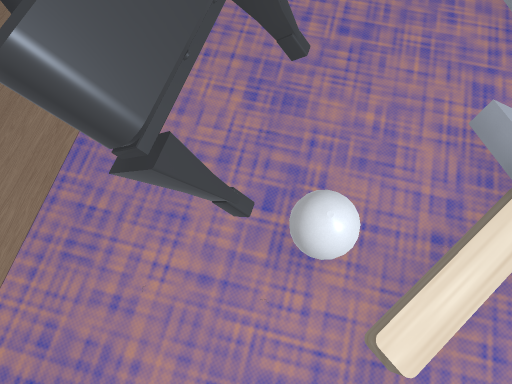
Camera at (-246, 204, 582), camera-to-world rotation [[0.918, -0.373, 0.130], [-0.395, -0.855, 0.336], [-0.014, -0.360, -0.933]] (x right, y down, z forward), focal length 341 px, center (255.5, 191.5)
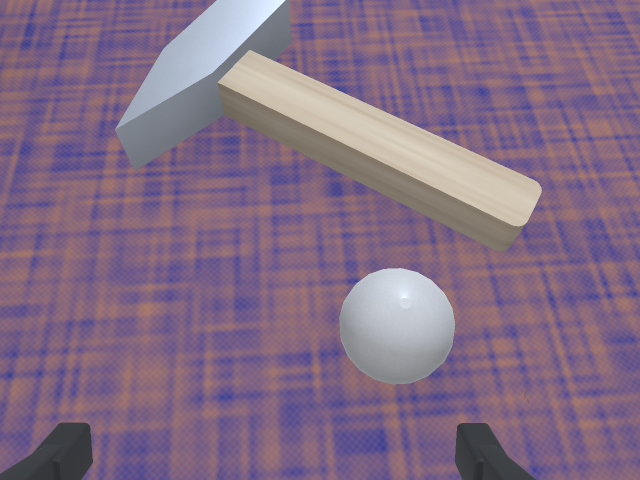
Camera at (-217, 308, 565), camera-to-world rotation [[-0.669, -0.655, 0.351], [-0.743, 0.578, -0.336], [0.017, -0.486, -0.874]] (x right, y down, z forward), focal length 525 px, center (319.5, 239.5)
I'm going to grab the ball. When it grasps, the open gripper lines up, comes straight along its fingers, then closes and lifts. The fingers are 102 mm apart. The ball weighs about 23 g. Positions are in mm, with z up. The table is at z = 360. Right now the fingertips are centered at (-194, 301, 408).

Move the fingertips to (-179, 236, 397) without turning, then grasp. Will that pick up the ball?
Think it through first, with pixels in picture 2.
Open fingertips: (245, 282) and (535, 284)
Their height above the table: 37 mm
Way in: clear.
The fingers overlap it by 11 mm from their tips.
They meet a corner or a slope.
That's too steep for friction to hold.
Answer: No.
